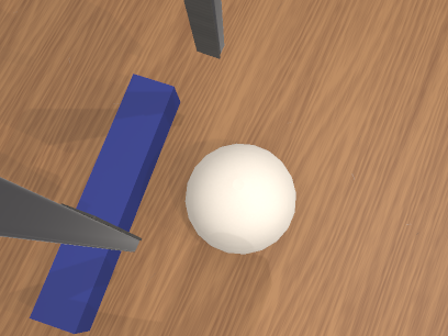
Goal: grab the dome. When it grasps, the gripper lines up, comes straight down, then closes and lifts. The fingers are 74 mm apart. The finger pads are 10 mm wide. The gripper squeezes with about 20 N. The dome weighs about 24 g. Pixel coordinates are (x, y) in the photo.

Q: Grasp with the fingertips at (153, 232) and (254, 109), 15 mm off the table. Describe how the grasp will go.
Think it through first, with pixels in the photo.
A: Way in: clear.
The fingers overlap it by 8 mm from their tips.
They meet a corner or a slope.
That's too steep for friction to hold.
Answer: It slips out of the fingers as they lift.
